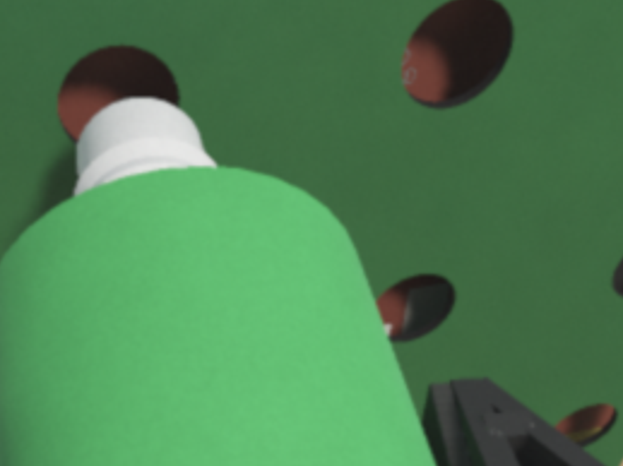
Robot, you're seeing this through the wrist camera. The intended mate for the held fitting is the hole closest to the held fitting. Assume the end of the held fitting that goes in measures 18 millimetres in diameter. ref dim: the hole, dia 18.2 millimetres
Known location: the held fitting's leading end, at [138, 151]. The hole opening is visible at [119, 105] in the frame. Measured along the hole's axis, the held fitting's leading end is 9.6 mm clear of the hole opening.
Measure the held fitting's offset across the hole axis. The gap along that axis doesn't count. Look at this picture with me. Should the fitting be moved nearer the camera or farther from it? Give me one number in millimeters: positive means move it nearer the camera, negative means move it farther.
+1.7 mm
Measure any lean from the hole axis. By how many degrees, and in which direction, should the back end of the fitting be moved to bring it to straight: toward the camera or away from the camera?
3.6°, toward the camera
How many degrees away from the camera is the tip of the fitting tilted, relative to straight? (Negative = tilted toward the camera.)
-3.6°
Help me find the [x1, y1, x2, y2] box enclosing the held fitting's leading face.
[78, 98, 196, 198]
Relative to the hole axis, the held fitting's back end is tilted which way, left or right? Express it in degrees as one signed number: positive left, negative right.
2.8
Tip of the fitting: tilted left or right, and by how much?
Right by 2.8°
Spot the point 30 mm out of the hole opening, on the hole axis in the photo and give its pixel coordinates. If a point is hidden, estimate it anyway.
[157, 233]
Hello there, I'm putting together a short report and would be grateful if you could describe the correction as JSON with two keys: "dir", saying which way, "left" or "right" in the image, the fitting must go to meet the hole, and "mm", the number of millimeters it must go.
{"dir": "left", "mm": 0.7}
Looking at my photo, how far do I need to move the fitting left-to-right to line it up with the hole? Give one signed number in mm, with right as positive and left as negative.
-0.7 mm
